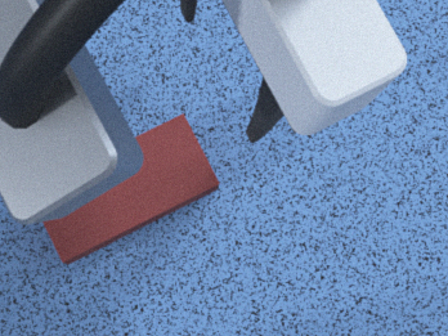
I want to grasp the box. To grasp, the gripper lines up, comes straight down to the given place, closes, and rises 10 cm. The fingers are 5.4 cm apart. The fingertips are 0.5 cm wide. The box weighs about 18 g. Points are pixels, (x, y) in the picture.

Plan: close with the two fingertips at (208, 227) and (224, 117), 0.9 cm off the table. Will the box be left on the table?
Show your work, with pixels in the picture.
Way in: clear.
The fingers overlap it by 1.5 cm from their tips.
They meet a corner or a slope.
That's too steep for friction to hold.
Answer: Yes.
